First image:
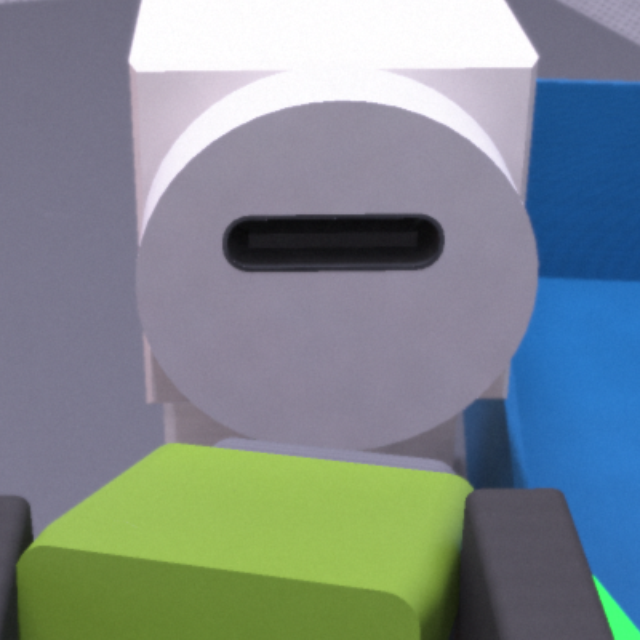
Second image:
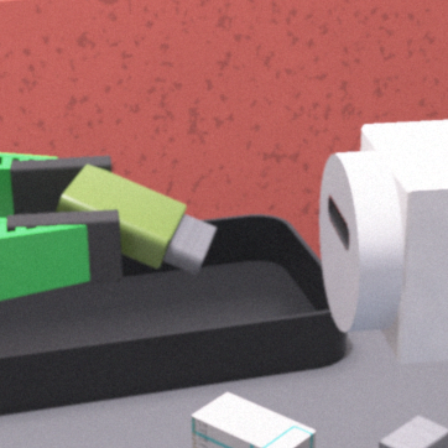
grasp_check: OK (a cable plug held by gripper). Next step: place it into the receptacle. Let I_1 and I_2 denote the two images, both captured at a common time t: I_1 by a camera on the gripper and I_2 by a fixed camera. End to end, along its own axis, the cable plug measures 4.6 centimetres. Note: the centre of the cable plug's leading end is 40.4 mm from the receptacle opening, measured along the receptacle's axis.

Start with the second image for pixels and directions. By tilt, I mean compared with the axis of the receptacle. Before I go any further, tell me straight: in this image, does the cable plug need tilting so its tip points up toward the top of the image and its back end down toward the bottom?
Yes

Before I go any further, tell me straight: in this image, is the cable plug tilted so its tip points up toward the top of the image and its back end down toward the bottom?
No

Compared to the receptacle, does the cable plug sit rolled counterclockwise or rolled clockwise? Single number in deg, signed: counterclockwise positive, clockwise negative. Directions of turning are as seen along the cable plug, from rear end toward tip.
0

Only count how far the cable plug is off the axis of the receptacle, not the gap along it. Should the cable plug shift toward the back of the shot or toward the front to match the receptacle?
Toward the front

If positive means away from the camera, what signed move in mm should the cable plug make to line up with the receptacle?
-6 mm

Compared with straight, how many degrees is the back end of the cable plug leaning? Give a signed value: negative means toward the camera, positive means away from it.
+6°
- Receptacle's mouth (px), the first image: (333, 243)
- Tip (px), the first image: (331, 479)
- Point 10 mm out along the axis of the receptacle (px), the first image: (338, 279)
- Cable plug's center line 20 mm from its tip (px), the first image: (287, 533)
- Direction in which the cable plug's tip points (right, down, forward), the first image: [0.26, -0.06, 0.96]
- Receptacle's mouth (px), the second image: (338, 221)
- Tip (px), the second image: (207, 250)
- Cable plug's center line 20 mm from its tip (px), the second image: (147, 225)
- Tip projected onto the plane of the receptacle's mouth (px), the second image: (335, 242)
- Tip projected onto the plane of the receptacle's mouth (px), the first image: (312, 296)

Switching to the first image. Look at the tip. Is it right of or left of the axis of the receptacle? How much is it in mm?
4 mm left

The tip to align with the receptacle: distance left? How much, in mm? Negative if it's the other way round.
-4

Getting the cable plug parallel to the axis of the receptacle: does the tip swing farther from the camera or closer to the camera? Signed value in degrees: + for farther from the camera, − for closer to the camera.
-24

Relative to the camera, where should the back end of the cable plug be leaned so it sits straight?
Away from the camera

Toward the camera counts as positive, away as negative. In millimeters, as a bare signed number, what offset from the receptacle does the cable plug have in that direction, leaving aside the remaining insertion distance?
-8
